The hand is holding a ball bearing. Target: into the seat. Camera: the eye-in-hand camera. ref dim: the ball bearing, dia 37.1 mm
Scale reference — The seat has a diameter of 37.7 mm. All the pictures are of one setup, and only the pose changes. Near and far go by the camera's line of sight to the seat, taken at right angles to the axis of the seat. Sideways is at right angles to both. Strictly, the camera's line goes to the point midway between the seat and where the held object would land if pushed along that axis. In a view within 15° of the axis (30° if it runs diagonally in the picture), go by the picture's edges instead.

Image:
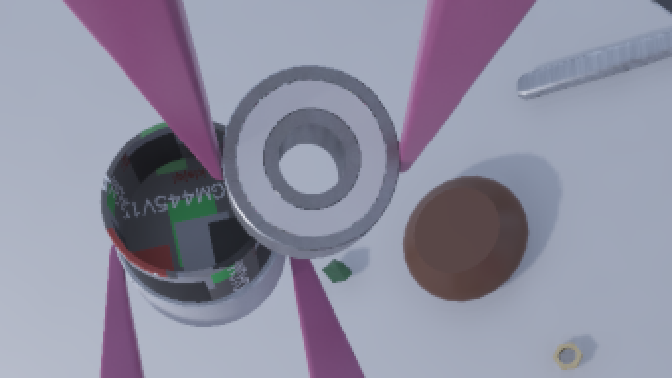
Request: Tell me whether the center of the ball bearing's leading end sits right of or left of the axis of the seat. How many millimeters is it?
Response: 28.4 mm right
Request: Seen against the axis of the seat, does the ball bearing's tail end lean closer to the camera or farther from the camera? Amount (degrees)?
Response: 17 deg closer
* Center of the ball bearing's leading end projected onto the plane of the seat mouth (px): (307, 188)

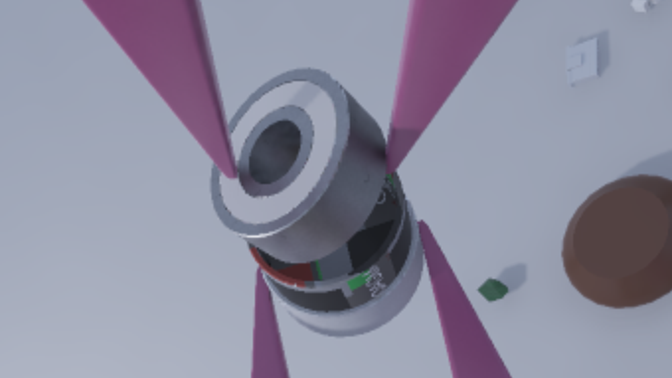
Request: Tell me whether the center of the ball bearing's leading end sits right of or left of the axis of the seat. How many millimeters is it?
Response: 1.4 mm right
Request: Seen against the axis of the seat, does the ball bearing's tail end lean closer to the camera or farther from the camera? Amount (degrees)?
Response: 8 deg farther
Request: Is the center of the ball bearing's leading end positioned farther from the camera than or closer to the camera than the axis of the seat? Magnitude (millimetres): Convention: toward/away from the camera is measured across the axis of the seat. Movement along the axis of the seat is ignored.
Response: 3.4 mm closer
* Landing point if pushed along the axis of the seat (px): (331, 218)

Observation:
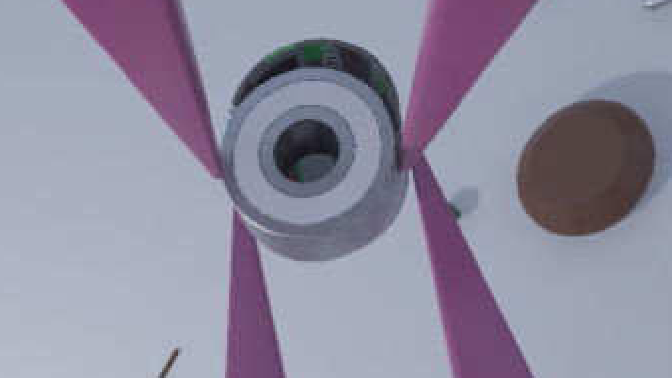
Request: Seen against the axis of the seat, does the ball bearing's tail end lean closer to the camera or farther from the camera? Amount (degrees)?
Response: 0 deg
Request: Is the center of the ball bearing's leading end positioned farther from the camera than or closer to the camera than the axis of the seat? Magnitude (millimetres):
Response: 16.6 mm closer
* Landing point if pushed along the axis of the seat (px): (317, 187)

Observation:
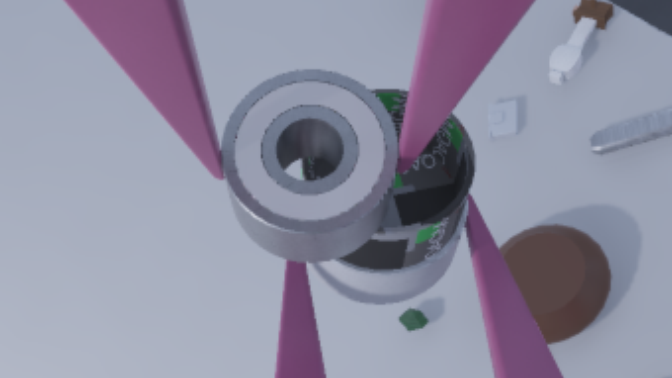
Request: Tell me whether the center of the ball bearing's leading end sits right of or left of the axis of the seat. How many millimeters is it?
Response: 17.5 mm left
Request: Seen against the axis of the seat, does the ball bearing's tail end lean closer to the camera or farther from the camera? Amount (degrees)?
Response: 8 deg closer
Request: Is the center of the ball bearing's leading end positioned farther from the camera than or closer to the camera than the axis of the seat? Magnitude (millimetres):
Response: 10.8 mm closer
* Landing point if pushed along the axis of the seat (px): (310, 193)

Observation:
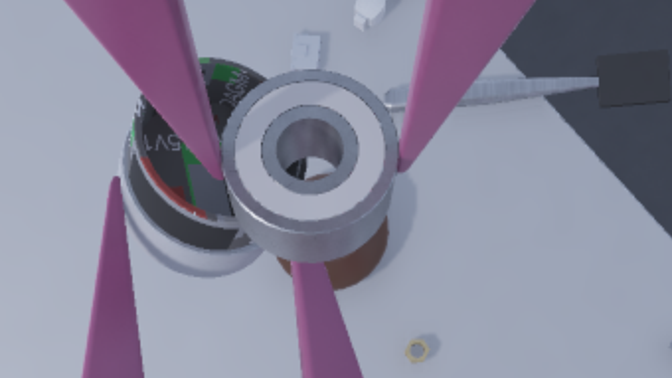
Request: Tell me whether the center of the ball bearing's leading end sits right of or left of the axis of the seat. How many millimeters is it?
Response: 21.9 mm right
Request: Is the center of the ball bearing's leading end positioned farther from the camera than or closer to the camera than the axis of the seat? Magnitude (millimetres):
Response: 2.4 mm closer
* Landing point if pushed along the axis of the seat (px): (301, 198)

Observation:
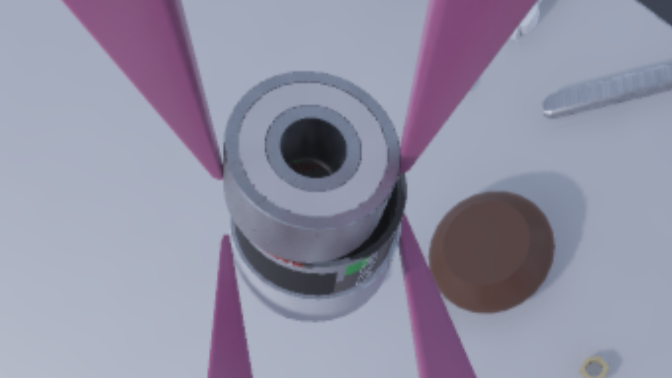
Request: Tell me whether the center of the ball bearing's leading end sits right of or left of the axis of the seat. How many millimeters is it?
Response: 3.2 mm left
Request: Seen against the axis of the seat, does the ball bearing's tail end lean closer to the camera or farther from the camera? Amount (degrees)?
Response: 2 deg farther
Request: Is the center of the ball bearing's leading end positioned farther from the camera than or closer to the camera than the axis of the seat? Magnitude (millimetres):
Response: 2.0 mm closer
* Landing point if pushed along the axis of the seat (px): (304, 191)

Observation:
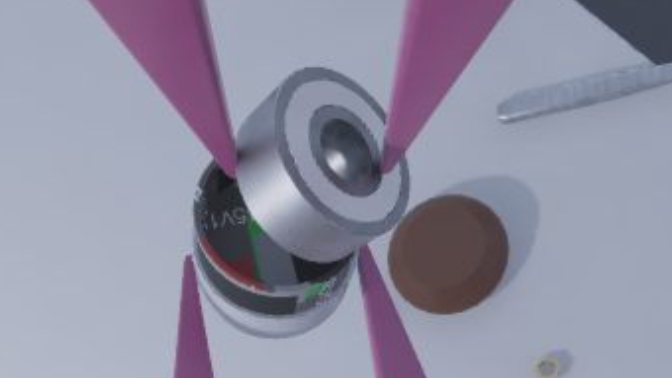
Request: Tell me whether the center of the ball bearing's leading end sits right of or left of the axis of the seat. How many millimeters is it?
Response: 4.7 mm right
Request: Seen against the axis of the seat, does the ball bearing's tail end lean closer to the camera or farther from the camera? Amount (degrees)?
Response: 8 deg farther
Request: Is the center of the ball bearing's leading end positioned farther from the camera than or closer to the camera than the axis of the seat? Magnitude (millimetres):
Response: 2.6 mm farther
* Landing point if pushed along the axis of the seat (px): (300, 204)

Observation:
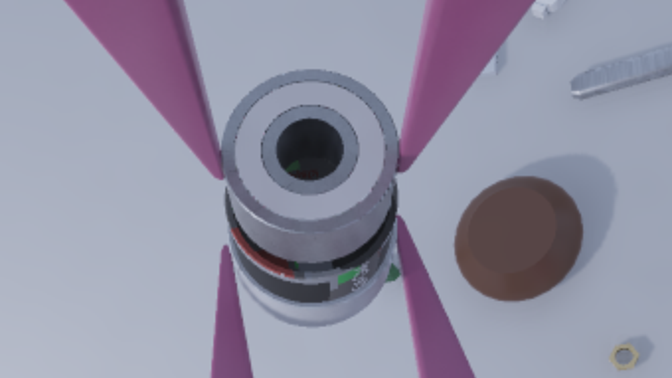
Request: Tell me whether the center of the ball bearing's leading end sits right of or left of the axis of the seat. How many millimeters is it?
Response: 0.0 mm
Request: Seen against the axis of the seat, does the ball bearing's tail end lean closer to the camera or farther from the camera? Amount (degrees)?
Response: 0 deg
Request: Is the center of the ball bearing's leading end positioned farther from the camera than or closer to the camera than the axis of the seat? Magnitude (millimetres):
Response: 0.0 mm
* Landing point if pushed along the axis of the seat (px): (311, 196)
